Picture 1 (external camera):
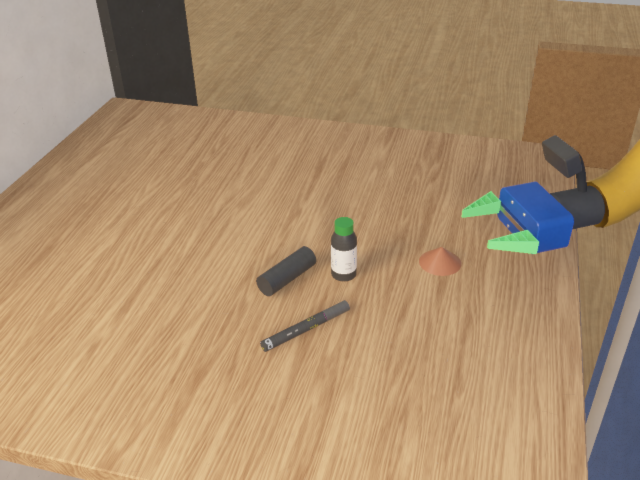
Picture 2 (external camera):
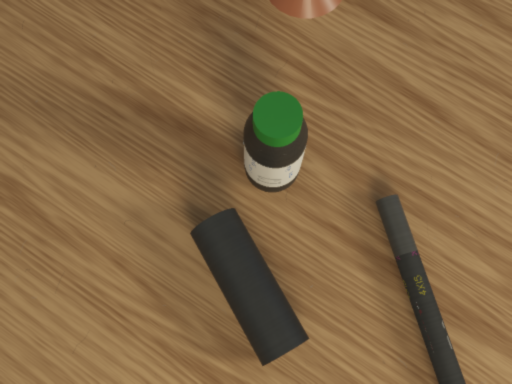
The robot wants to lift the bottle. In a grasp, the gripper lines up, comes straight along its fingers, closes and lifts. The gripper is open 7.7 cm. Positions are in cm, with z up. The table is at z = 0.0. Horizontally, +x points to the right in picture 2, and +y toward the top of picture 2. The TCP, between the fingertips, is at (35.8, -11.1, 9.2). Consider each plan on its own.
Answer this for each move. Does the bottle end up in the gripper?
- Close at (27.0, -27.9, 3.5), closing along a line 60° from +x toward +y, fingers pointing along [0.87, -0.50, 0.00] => No
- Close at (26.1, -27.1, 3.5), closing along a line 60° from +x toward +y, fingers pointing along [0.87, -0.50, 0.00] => No
